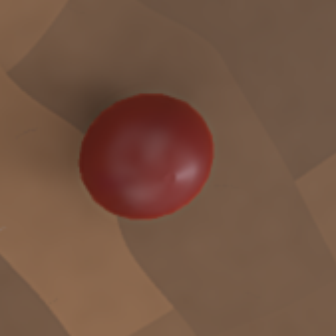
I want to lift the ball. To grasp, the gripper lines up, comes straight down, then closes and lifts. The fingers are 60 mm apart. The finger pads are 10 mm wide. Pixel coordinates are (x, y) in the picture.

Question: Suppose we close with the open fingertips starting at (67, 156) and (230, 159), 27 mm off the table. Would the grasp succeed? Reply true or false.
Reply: true
